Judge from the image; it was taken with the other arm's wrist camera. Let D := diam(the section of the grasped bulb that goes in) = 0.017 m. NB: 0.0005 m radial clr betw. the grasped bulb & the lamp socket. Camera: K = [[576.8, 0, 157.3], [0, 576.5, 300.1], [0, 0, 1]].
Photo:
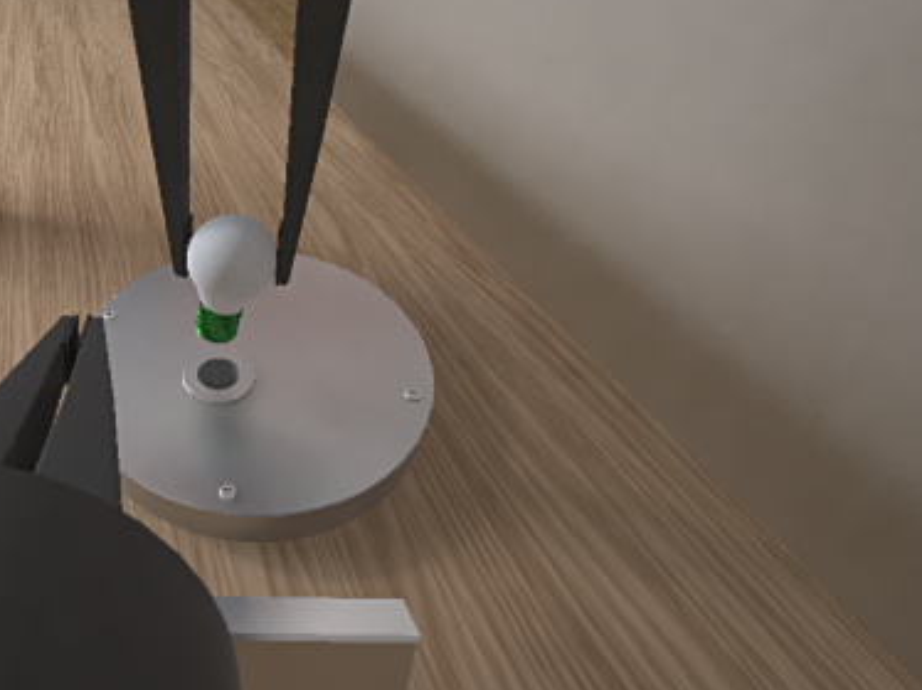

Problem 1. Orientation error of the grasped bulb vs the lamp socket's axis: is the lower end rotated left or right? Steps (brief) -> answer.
Lower end at x=216, y=329
50 mm back along its center line: x=238, y=228
If it were straight, that would be at x=211, y=224
The difference has a component of 27.5 px right
At about 2.98 px/mm, that's 27.5 / 2.98 = 9.2 mm
Its top leans asin(9.2 / 50) = 11° that way, so its lower end points left
=> Left
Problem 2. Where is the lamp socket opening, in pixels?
x=218, y=373
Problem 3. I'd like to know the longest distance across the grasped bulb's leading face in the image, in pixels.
39 px
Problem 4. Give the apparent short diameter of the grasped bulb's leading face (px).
28 px
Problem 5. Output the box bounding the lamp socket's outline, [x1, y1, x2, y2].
[197, 358, 239, 390]
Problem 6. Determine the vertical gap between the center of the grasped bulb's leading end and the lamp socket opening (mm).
25.8 mm
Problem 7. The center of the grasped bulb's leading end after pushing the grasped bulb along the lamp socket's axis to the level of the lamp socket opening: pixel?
x=218, y=372
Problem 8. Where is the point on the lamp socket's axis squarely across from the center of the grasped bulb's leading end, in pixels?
x=216, y=330
